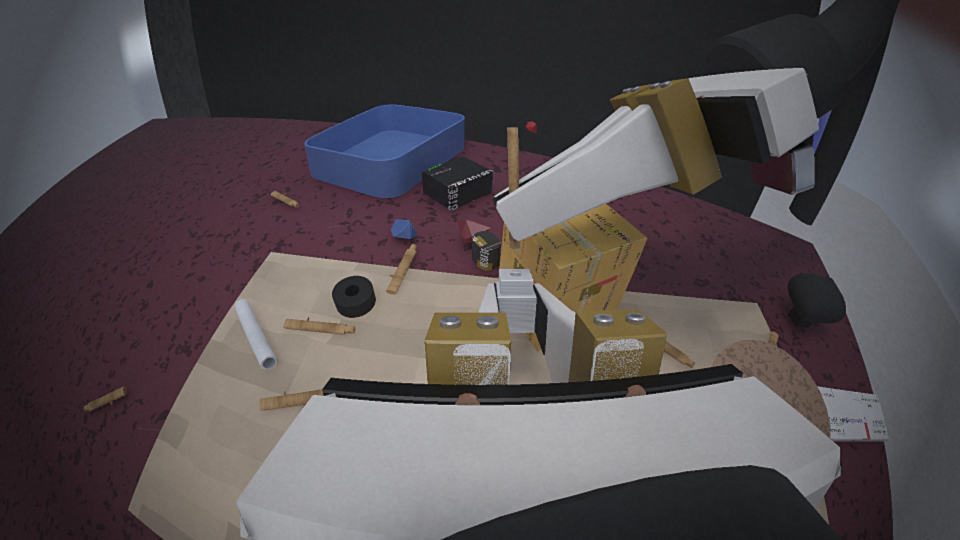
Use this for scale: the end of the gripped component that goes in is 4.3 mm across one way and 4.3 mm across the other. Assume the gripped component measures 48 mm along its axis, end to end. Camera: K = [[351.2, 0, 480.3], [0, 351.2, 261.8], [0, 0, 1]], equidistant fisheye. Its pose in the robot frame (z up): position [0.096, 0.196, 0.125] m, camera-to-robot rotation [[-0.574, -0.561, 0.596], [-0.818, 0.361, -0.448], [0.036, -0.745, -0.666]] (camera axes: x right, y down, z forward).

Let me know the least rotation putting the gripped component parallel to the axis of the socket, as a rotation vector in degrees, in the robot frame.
[2, 0, -1]

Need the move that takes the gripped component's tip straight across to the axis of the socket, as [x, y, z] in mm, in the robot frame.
[-1.3, 0.1, 0.5]

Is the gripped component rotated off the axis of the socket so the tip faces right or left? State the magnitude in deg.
Right, 2 deg

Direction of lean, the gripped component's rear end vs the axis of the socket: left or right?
Left

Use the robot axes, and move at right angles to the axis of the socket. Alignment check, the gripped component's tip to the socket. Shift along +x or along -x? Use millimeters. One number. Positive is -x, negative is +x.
1

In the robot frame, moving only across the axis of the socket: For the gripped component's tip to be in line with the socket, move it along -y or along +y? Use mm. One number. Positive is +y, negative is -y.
0

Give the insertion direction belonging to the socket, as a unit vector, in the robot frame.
[-0.32, 0.19, -0.93]
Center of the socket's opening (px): (515, 274)
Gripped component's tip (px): (514, 247)
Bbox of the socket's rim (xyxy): [509, 271, 521, 276]
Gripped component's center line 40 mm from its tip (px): (513, 147)
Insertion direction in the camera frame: [0.00, 0.94, 0.34]
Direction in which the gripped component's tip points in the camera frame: [0.04, 0.93, 0.36]

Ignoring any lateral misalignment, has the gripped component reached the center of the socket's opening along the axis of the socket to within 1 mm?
No
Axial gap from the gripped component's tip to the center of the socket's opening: 11 mm
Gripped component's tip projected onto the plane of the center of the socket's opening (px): (513, 272)
